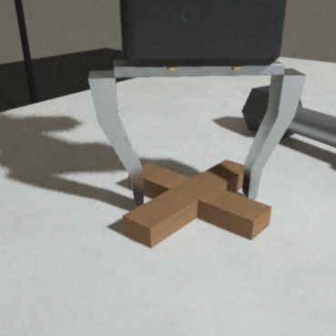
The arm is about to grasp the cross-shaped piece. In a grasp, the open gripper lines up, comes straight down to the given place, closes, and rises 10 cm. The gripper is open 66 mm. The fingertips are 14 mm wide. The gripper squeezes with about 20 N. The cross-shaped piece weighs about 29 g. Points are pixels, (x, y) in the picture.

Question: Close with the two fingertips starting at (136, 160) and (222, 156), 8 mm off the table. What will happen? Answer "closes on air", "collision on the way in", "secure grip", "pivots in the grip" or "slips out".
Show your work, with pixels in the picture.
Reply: Way in: clear.
Between the pads: nothing. They close 8 mm to the side of it.
Answer: closes on air
